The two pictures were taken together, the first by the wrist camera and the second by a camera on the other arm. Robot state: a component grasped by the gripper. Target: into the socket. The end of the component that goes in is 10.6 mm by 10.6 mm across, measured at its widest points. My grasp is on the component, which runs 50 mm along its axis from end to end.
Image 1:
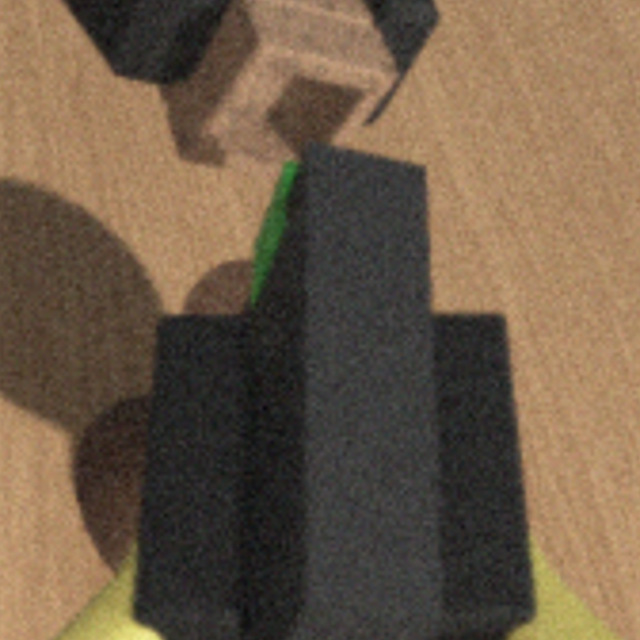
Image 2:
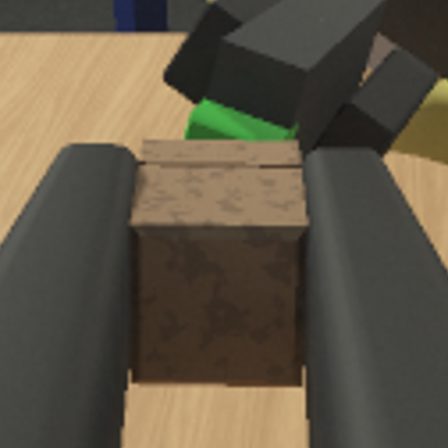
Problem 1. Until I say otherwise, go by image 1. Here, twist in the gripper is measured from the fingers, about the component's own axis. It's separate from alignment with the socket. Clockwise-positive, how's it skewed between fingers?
+17°

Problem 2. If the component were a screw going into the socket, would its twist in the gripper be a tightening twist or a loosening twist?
It would be a tightening twist of 17 degrees.

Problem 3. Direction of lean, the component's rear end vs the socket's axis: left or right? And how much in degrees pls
14 degrees left

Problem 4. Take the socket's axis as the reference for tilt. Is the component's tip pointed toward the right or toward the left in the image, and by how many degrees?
Toward the right, 14°

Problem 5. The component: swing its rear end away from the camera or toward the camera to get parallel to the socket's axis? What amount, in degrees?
12 degrees away

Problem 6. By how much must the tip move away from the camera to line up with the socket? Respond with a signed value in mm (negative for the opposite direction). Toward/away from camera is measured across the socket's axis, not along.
-0.1

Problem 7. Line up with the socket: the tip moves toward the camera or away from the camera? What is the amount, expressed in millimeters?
0.1 mm toward

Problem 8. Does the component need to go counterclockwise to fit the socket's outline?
No

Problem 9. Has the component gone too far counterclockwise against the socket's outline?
Yes
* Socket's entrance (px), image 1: (290, 121)
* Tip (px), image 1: (324, 208)
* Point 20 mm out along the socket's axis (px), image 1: (351, 283)
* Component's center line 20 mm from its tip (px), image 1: (324, 374)
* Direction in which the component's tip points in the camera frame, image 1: [0.00, -0.71, 0.70]
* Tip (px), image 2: (218, 173)
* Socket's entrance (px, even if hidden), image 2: (219, 211)
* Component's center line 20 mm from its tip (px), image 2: (270, 123)
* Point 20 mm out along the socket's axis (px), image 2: (220, 146)
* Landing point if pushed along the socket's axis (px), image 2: (218, 211)
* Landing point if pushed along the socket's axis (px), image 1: (291, 121)
